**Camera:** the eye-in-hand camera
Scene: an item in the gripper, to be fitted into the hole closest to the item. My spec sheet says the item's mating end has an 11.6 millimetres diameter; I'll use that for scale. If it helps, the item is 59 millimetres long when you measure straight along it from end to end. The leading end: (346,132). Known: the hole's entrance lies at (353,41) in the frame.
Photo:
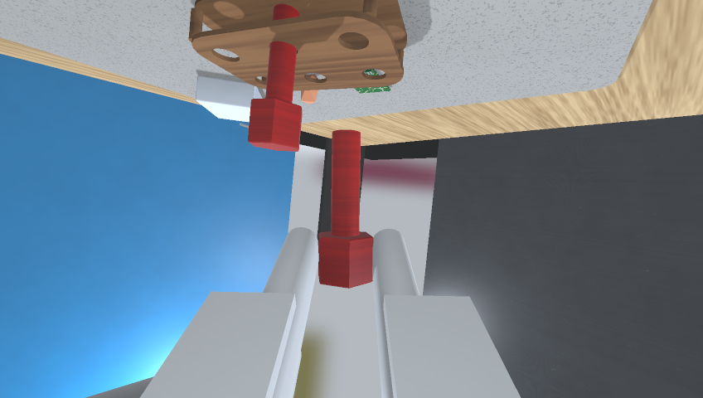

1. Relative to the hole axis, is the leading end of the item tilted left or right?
left
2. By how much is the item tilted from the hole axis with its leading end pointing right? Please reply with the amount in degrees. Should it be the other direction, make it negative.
-5
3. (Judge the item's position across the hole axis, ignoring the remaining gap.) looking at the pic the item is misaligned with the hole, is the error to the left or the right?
to the right
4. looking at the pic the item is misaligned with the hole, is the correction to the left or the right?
to the left
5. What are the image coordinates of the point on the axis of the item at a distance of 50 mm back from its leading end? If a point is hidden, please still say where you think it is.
(344,255)
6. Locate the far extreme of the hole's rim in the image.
(352,49)
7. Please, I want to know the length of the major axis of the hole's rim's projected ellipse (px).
31 px
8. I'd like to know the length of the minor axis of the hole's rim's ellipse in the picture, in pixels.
17 px
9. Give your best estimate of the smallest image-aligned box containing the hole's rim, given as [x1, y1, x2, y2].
[338, 32, 368, 49]
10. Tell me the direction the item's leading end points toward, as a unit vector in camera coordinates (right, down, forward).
[0.01, -1.00, -0.03]
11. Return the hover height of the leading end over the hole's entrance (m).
0.0366 m
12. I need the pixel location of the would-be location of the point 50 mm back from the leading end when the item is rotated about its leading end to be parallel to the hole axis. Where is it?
(334,255)
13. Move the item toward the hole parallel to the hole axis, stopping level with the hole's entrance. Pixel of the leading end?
(355,41)
